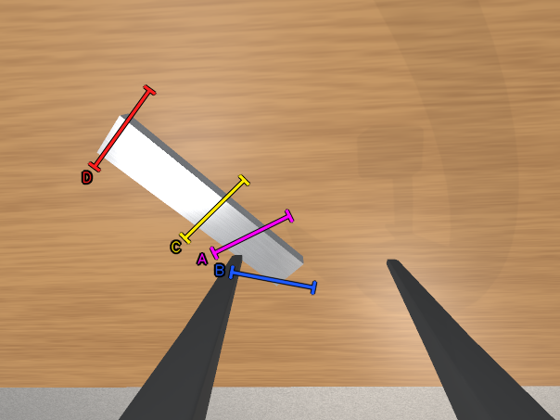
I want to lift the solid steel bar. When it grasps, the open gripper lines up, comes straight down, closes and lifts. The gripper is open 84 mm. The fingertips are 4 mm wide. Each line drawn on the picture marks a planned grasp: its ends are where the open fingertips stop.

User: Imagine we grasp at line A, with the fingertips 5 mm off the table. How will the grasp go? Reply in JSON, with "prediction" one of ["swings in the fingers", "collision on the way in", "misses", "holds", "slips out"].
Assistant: {"prediction": "swings in the fingers"}
